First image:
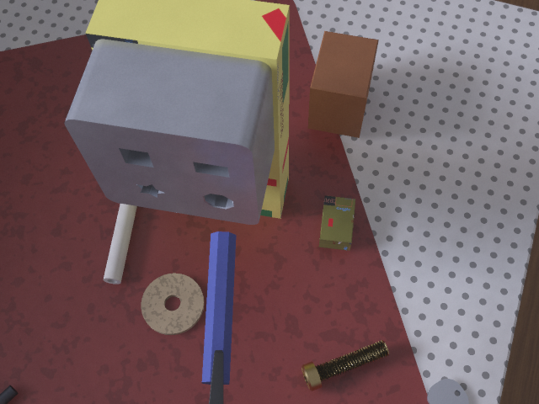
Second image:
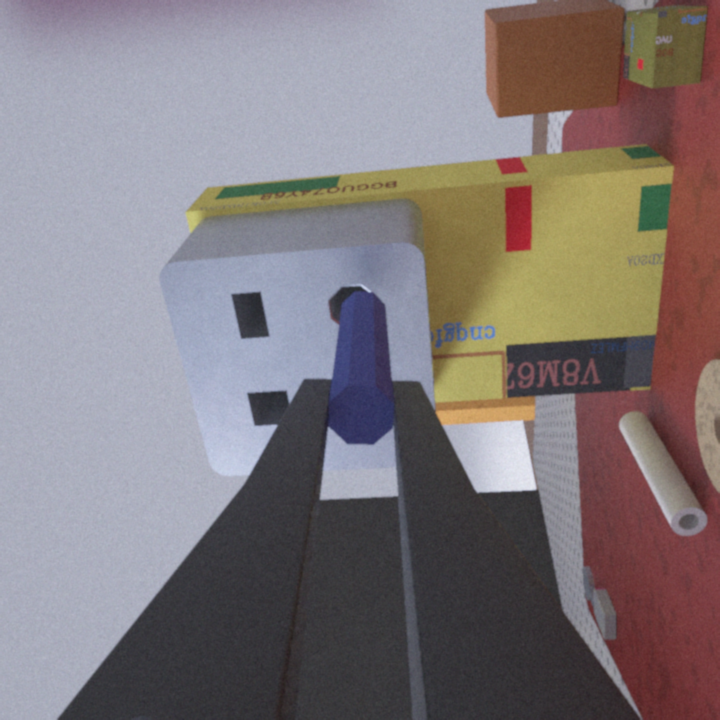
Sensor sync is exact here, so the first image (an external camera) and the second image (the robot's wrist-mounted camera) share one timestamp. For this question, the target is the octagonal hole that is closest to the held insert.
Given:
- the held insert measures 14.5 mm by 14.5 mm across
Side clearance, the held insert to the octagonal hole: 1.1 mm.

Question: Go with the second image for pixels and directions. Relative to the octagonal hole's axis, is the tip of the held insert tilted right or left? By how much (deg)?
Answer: 1.6 deg left

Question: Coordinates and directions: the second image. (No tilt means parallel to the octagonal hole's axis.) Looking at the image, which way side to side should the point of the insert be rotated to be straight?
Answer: Right

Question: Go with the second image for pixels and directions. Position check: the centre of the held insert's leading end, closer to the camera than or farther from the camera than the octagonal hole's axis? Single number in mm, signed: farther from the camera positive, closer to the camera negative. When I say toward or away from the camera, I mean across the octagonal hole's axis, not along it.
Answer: -7.7

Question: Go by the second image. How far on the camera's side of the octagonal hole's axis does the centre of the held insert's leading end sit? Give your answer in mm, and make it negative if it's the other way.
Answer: 7.7

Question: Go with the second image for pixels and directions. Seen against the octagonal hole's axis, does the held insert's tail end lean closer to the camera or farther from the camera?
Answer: closer
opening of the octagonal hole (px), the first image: (218, 201)
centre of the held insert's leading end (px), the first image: (223, 235)
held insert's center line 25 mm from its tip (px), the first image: (221, 278)
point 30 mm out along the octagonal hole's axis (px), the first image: (206, 248)
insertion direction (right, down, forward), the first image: [0.19, -0.89, 0.42]
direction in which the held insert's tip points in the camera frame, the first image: [0.02, -0.93, 0.37]
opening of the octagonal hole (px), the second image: (353, 307)
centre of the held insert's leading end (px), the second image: (363, 312)
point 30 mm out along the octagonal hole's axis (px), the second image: (347, 347)
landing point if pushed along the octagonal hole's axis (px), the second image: (366, 290)
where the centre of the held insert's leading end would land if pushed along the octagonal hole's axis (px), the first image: (230, 207)

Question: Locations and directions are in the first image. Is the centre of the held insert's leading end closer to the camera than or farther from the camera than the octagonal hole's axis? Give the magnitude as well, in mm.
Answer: 4.1 mm farther

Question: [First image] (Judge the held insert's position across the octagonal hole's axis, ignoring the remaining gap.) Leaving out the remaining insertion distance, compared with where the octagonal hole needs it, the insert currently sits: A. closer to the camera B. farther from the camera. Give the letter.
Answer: B

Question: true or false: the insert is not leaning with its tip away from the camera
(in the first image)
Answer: true

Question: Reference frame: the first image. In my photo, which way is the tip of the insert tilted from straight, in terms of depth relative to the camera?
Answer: Toward the camera
